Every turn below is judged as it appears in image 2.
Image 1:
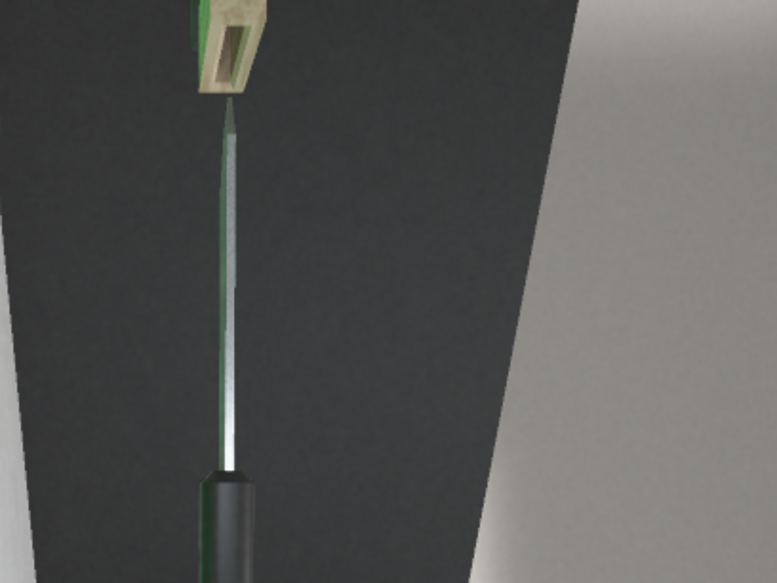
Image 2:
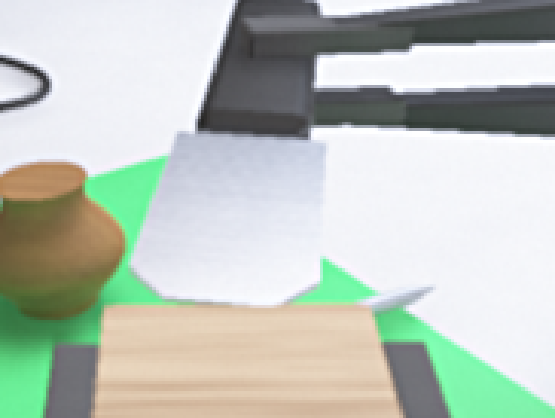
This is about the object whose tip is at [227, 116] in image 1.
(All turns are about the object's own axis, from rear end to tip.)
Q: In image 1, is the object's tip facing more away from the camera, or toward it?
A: Away
